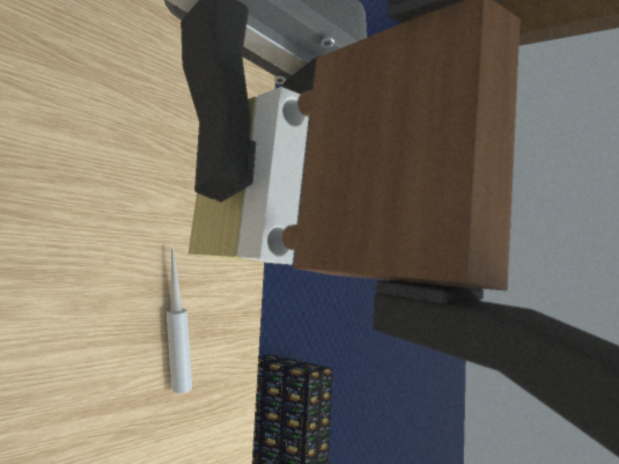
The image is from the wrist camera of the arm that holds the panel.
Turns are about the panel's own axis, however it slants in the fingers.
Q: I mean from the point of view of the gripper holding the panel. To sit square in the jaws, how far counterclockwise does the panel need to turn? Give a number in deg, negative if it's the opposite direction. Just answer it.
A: 7
